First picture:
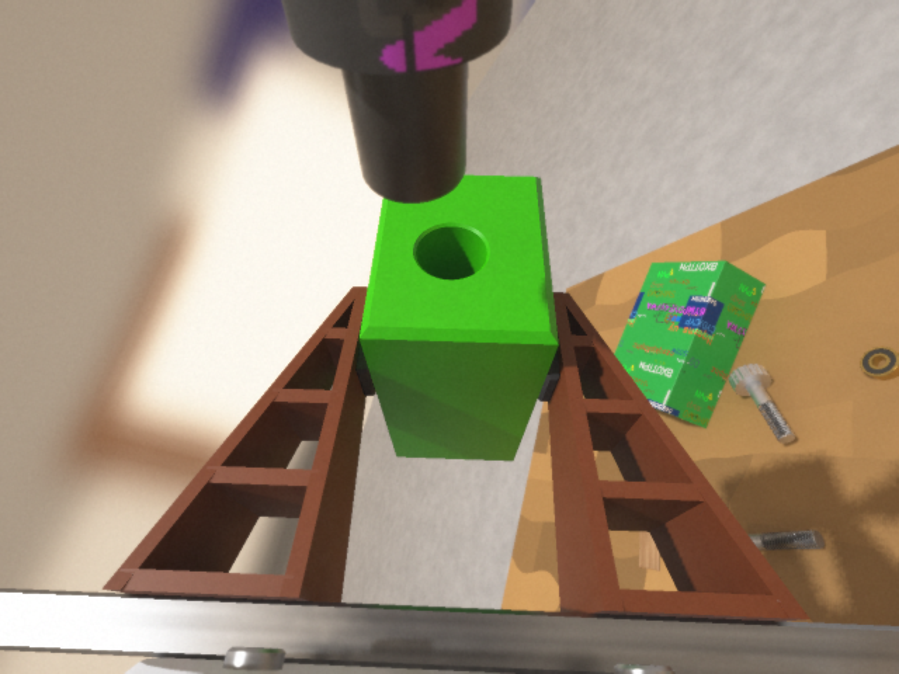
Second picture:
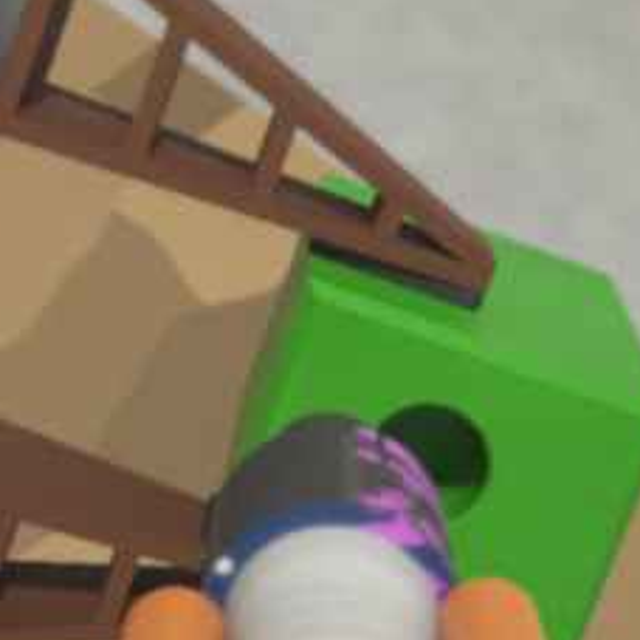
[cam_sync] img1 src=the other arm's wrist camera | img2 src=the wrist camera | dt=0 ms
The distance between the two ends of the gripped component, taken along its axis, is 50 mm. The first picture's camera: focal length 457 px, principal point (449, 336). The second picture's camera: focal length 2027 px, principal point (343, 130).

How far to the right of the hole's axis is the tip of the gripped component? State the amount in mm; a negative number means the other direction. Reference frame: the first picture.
-4.4
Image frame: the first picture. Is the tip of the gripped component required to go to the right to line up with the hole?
Yes
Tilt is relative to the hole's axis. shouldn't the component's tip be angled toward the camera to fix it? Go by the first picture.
no
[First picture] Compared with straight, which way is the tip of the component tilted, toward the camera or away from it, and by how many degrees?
Toward the camera, 2°
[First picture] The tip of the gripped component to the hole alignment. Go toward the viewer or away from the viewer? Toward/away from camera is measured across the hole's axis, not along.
Away
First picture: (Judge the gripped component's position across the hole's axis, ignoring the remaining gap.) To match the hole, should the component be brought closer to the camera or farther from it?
Farther
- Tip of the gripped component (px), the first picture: (414, 171)
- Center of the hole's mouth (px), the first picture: (451, 250)
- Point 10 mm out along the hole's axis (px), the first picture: (451, 201)
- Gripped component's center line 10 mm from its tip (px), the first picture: (405, 71)
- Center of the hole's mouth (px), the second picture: (427, 467)
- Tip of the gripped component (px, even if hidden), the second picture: (327, 474)
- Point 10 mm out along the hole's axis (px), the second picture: (429, 504)
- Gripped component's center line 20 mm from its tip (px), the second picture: (329, 567)
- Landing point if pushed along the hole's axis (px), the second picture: (333, 392)
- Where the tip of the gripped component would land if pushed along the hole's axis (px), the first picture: (424, 302)
